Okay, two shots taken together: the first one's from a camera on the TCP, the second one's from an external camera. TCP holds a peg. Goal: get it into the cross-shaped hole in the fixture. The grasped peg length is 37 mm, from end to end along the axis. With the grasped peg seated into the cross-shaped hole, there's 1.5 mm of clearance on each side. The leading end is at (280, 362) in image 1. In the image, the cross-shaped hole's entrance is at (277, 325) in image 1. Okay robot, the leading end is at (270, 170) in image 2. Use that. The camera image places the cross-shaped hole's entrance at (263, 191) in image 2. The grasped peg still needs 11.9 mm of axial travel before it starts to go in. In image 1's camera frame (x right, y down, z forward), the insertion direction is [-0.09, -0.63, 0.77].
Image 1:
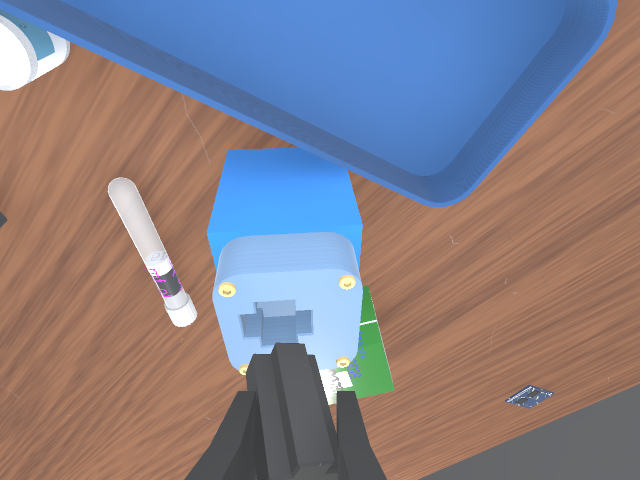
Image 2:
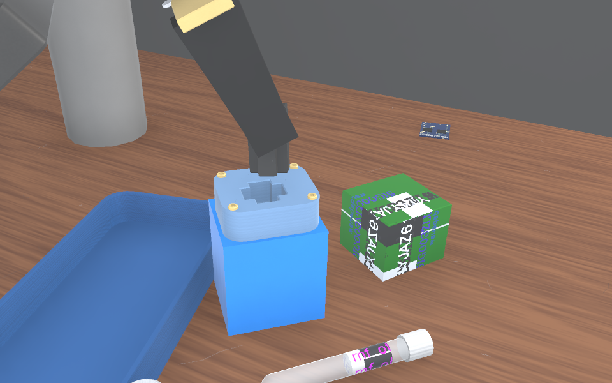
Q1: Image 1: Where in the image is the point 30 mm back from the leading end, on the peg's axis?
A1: (298, 456)
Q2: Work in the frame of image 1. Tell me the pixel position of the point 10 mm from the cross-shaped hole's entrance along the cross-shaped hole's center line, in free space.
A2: (276, 349)
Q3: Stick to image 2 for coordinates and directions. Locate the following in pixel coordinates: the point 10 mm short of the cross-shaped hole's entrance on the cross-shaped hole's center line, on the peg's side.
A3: (263, 175)
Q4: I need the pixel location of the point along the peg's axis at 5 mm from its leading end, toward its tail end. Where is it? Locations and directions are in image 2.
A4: (269, 161)
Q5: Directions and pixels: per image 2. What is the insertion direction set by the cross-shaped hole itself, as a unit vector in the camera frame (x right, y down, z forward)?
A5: [-0.02, 0.87, 0.49]
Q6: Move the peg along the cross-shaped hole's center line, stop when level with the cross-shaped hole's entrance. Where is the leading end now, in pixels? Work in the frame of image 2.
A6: (270, 189)
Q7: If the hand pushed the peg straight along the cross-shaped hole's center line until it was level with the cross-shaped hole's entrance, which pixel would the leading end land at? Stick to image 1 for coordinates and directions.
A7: (280, 332)
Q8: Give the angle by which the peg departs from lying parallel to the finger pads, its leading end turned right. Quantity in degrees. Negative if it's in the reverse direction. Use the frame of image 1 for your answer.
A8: -15
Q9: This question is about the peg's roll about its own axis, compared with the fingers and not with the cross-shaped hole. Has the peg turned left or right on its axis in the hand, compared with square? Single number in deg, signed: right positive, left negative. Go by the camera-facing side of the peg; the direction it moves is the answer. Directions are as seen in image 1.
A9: 21
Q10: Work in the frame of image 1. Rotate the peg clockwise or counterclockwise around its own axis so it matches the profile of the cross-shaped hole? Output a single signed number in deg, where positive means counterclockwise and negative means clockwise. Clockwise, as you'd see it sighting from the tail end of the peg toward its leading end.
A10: 21
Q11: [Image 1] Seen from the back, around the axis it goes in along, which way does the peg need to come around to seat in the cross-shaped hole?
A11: Counterclockwise
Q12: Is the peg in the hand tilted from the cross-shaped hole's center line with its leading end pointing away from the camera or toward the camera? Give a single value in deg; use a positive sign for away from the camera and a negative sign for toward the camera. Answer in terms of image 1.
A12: 1
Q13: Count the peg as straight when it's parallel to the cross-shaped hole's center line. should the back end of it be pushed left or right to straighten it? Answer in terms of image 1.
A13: left
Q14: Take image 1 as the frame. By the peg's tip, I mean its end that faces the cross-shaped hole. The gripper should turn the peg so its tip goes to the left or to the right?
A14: So the tip goes to the right.
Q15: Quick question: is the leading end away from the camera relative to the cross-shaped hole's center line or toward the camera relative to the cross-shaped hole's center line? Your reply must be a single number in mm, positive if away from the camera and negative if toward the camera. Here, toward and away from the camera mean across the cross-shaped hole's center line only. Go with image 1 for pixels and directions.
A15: 4.1
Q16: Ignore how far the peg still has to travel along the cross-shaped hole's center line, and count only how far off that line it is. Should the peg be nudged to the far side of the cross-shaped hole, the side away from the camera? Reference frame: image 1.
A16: No
